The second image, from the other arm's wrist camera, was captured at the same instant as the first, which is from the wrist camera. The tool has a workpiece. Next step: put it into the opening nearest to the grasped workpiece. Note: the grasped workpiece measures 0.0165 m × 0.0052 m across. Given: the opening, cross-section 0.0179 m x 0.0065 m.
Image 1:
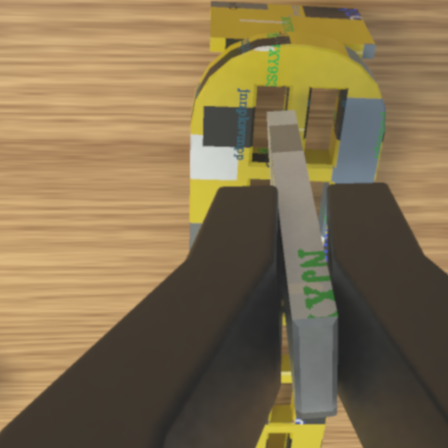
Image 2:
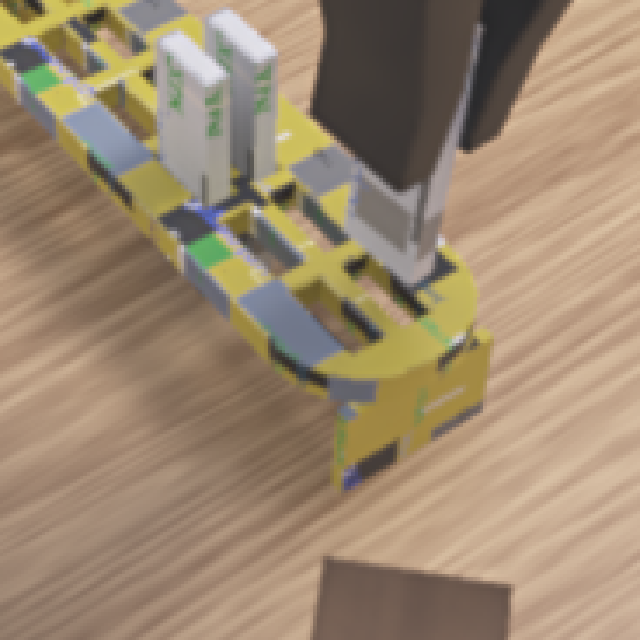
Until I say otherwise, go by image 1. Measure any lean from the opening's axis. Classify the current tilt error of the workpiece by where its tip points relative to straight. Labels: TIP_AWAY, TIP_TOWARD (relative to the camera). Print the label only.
TIP_AWAY
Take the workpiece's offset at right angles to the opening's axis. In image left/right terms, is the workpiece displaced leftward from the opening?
No
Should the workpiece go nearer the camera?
No
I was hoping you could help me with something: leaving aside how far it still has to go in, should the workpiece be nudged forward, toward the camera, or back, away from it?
back
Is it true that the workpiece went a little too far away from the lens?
No
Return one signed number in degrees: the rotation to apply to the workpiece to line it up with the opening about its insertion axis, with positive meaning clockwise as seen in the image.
7
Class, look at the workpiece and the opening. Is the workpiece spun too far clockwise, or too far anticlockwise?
anticlockwise
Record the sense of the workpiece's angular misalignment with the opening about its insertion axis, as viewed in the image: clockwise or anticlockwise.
anticlockwise
